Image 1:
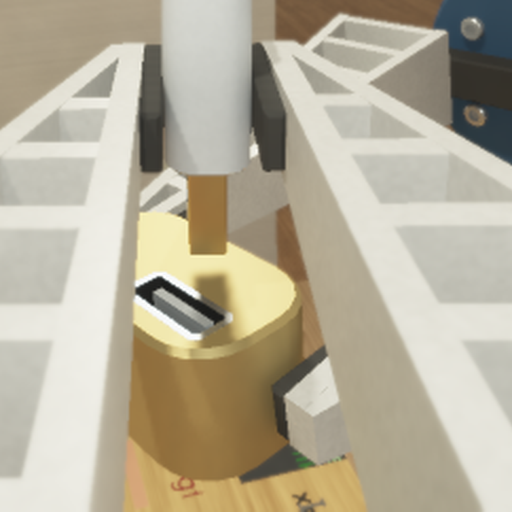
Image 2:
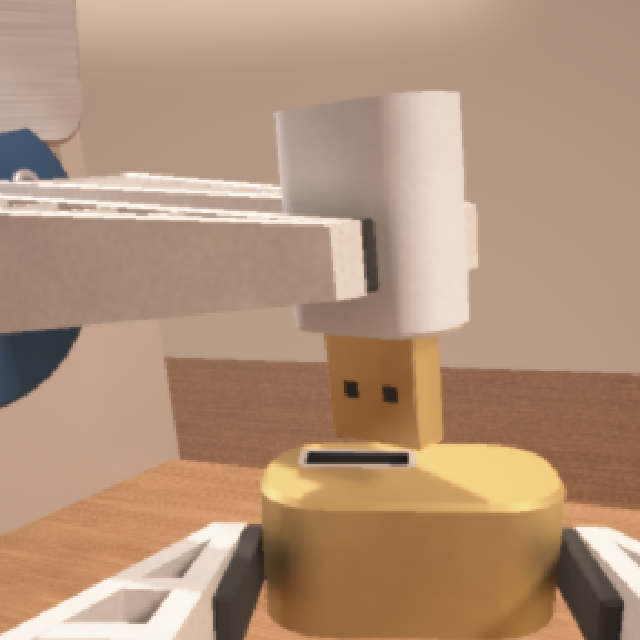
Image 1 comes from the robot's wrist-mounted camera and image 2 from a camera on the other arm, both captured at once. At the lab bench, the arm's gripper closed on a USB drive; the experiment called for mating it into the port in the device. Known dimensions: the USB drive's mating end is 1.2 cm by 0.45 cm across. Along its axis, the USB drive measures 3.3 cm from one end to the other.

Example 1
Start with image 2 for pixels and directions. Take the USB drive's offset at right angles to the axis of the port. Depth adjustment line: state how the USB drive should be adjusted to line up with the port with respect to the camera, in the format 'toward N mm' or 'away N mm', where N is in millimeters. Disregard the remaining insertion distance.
away 8.3 mm
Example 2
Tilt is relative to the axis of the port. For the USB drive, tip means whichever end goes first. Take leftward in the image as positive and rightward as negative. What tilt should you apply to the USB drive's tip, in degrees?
4.7°
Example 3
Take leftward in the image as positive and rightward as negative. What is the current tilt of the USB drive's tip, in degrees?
-4.7°
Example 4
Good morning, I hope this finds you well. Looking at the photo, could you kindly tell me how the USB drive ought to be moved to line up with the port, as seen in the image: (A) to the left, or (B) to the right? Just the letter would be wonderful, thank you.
A
